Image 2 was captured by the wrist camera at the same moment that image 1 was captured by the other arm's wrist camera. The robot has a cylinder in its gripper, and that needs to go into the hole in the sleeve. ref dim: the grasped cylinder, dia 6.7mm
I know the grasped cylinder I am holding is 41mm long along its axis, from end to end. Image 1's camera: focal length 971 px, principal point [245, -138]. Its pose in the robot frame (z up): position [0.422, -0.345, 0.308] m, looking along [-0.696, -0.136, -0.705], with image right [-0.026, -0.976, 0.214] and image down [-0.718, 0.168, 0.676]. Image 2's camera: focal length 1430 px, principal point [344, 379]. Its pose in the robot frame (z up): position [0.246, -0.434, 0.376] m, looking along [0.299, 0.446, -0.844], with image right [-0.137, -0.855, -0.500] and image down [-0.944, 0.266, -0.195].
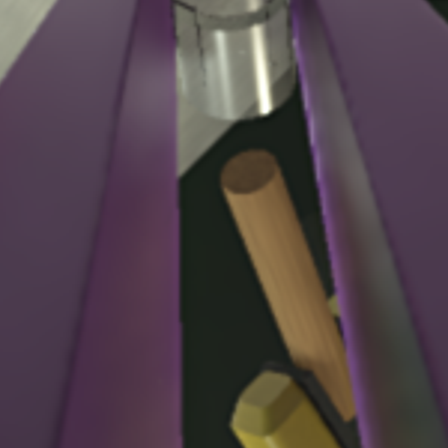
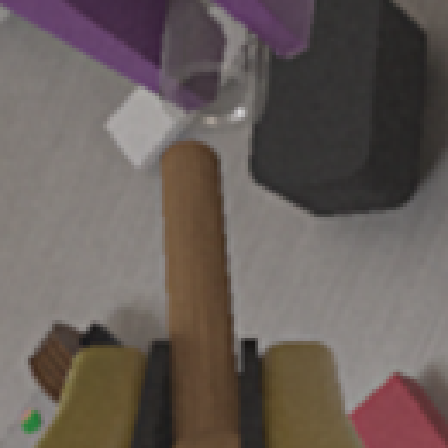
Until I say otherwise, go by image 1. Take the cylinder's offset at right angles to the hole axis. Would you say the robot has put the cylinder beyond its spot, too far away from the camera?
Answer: No

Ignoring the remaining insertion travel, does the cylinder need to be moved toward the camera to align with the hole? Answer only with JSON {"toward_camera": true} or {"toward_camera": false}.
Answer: {"toward_camera": false}

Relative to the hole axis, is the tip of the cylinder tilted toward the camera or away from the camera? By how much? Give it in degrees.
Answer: away, 4°

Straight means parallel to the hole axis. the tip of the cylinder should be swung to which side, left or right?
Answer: right

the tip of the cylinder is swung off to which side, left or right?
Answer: left
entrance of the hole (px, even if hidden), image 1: [239, 79]
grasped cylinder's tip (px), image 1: [248, 171]
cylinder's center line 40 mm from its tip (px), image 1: [334, 394]
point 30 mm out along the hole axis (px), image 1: [259, 263]
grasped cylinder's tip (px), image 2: [190, 163]
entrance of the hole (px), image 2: [212, 98]
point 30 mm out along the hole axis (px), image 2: [197, 310]
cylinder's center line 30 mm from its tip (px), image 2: [203, 361]
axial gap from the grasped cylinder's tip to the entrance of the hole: 11.4 mm
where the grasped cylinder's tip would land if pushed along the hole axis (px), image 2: [196, 86]
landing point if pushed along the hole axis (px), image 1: [239, 95]

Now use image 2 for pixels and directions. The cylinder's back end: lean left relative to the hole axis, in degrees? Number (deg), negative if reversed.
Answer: -5
